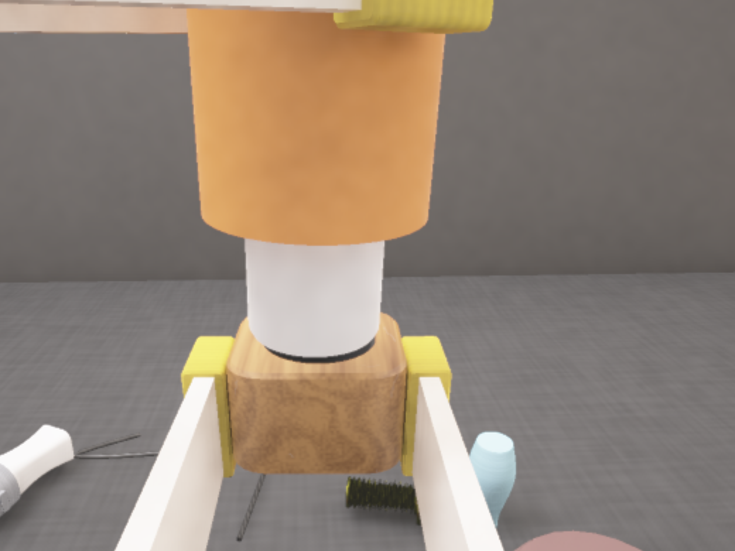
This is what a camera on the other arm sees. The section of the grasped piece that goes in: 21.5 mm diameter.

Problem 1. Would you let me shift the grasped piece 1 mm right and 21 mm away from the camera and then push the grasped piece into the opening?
Not yet. Swing the grasped piece's back end 2° away from the camera, pivoting on its tip. Then make that move, and push it straight in.
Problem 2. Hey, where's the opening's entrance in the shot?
(319, 337)
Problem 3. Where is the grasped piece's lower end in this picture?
(314, 327)
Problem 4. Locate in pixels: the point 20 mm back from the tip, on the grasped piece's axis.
(315, 209)
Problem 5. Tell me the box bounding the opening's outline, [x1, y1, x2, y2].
[266, 317, 371, 361]
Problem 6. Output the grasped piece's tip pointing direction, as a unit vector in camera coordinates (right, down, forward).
[-0.03, 0.91, 0.42]
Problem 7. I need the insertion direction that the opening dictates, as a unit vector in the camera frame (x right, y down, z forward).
[-0.01, 0.92, 0.38]
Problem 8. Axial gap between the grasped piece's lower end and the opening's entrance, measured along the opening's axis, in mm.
12 mm
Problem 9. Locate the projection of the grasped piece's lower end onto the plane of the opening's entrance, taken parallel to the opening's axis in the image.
(315, 389)
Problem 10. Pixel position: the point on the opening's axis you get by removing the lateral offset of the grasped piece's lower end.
(318, 283)
